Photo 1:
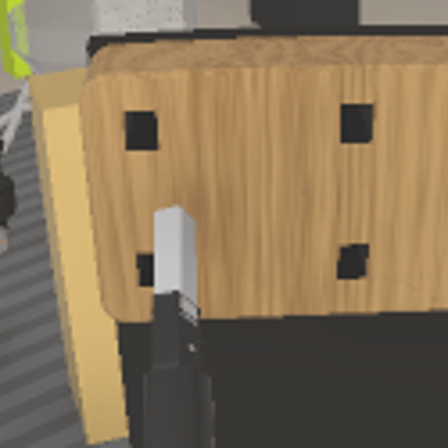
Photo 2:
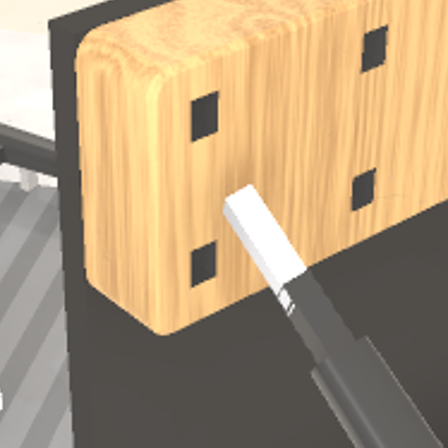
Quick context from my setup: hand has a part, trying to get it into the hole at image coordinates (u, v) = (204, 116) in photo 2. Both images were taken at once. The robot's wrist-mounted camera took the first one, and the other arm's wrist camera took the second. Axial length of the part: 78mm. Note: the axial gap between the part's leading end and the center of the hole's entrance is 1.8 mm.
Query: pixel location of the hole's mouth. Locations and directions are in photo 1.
(141, 130)
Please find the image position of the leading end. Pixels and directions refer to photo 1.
(175, 215)
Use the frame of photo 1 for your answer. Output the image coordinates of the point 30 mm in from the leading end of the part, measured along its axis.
(178, 414)
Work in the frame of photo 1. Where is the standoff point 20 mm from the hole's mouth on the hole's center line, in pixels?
(131, 190)
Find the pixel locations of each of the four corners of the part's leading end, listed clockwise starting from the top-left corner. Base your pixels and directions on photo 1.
(154, 210), (180, 204), (195, 220), (170, 226)
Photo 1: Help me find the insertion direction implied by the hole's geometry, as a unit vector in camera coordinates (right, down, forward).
[-0.02, -0.57, 0.82]
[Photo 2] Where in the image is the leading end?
(236, 197)
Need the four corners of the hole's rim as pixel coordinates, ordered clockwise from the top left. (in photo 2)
(190, 101), (218, 89), (218, 131), (190, 143)
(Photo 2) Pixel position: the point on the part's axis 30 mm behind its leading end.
(360, 389)
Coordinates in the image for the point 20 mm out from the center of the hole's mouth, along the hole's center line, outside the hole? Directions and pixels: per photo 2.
(313, 178)
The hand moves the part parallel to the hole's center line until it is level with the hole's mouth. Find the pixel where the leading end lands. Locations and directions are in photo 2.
(227, 192)
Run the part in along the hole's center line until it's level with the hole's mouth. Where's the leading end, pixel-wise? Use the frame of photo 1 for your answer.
(175, 210)
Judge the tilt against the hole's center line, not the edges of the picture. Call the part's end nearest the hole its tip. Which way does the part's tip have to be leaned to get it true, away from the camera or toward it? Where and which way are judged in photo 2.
Away
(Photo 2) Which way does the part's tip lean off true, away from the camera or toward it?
Toward
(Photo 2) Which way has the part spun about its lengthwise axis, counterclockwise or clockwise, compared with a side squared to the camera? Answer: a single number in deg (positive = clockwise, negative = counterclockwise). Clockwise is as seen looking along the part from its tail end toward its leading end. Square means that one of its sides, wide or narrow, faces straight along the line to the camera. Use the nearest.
14.3
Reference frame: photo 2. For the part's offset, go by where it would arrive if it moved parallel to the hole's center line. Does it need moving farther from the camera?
No.
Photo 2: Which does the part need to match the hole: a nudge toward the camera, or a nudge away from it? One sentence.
It needs a nudge toward the camera.
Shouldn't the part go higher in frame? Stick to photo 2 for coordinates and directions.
Yes
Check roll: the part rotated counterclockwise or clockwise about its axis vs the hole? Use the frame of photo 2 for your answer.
Counterclockwise
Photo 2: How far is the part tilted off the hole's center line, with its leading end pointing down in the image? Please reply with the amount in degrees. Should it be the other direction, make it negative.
-25.6
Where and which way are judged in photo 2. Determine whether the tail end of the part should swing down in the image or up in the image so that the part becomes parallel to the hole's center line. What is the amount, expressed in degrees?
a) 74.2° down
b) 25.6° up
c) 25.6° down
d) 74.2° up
b
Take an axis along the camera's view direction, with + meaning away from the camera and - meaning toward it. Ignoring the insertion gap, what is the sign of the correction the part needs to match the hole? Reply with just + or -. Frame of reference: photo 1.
-
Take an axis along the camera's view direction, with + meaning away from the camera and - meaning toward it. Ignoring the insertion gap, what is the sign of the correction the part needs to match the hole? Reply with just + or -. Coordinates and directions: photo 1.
-
